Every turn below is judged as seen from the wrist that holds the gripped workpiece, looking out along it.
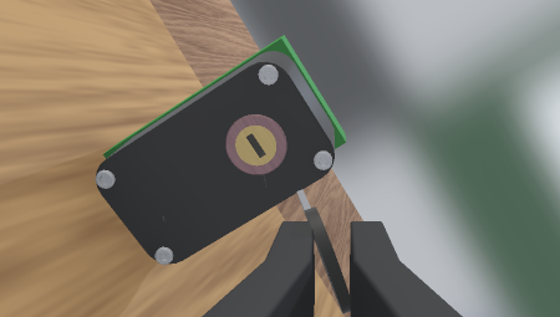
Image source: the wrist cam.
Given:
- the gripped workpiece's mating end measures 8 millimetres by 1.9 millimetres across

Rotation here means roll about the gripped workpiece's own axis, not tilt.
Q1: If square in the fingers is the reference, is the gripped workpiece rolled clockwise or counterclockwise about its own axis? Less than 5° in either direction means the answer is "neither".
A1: counterclockwise
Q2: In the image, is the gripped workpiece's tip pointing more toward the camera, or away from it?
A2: away
